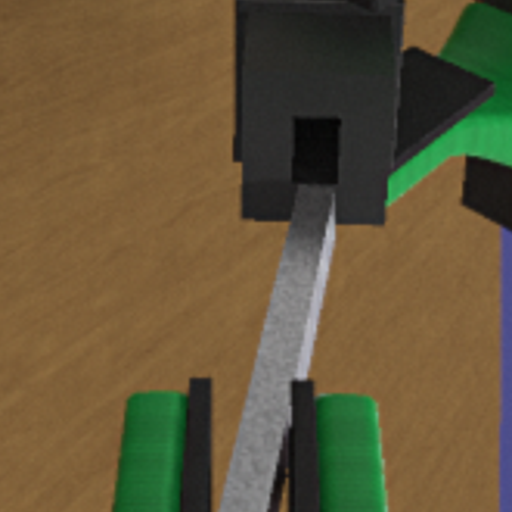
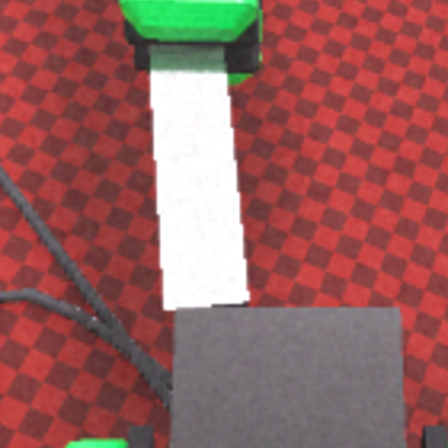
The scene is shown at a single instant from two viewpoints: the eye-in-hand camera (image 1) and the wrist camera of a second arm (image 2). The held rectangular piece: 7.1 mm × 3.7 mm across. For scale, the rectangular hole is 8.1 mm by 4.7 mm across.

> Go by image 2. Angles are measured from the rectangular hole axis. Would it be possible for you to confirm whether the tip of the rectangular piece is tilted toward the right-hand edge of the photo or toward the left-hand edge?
It is tilted toward the right-hand edge.

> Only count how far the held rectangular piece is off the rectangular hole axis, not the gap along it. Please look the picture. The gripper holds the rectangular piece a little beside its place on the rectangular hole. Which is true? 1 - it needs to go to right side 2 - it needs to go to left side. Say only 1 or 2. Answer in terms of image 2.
1

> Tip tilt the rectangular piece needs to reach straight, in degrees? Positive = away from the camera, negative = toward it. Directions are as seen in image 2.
+9°
